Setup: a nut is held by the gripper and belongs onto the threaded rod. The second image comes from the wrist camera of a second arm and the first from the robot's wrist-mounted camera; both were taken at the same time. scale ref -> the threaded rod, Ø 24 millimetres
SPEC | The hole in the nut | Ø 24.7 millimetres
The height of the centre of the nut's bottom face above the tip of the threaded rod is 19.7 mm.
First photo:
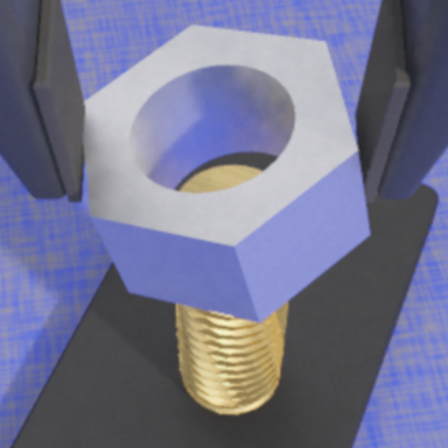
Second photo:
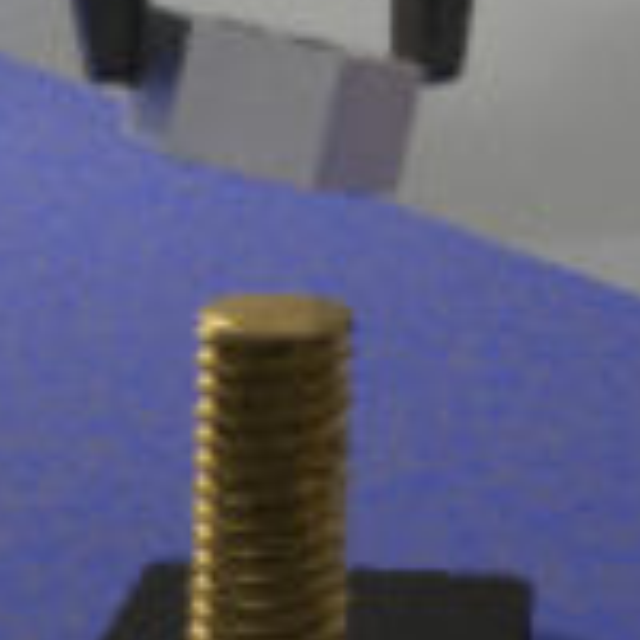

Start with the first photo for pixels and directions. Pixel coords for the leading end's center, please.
(237, 210)
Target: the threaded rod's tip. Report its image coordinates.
(233, 210)
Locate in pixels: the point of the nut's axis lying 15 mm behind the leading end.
(218, 150)
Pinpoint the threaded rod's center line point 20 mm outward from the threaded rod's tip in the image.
(234, 139)
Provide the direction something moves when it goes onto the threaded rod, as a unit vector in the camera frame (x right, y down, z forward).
[0.01, 0.54, 0.84]
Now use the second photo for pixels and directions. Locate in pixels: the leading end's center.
(256, 163)
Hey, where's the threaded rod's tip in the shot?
(277, 309)
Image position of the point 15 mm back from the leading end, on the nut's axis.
(278, 69)
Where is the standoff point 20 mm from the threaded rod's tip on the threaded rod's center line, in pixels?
(280, 176)
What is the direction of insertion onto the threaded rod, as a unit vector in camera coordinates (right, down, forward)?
[-0.04, 1.00, 0.08]
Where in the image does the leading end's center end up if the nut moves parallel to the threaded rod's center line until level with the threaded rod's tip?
(253, 288)
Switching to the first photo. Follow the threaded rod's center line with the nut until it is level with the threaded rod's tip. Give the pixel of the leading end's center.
(236, 276)
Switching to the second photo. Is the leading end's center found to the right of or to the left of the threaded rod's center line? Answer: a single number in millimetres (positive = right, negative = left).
-3.7
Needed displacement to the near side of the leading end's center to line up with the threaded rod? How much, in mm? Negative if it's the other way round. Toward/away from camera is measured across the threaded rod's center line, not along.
14.2
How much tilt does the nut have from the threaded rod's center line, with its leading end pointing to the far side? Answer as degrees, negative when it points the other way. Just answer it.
-2
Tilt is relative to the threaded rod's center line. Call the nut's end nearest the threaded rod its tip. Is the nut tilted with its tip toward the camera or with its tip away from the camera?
It's tilted 2° with its tip toward the camera.
